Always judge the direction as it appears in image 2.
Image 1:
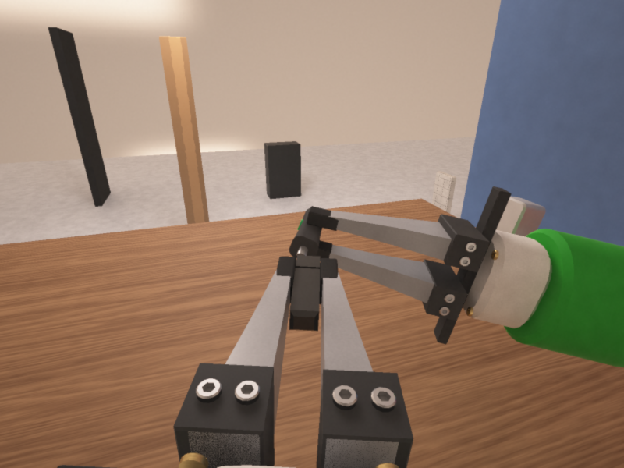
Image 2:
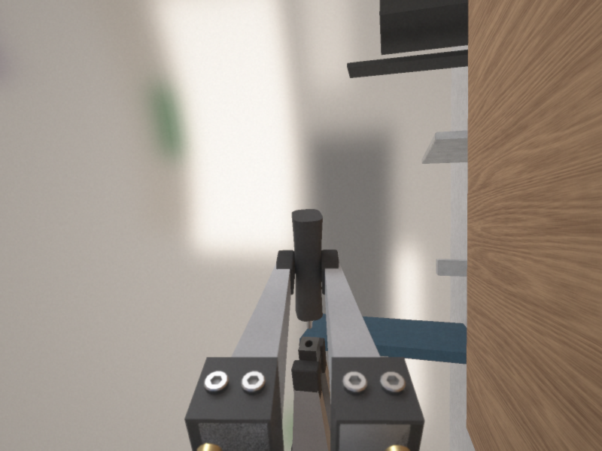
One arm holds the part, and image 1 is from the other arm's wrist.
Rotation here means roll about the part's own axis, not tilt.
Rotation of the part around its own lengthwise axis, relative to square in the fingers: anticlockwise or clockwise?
Anticlockwise
